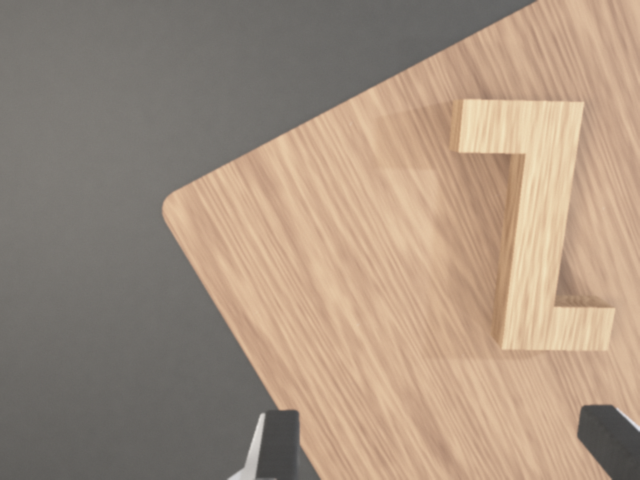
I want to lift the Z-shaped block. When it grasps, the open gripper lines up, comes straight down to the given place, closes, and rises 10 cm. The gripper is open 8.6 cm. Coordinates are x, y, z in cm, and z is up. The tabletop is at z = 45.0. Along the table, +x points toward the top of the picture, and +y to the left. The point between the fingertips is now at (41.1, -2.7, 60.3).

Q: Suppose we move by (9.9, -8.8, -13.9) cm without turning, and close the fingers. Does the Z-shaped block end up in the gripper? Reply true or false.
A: false

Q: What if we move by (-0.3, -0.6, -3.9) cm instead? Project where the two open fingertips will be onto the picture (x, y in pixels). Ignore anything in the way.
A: (316, 371) and (538, 367)

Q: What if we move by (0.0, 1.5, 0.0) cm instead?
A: (252, 426) and (531, 422)
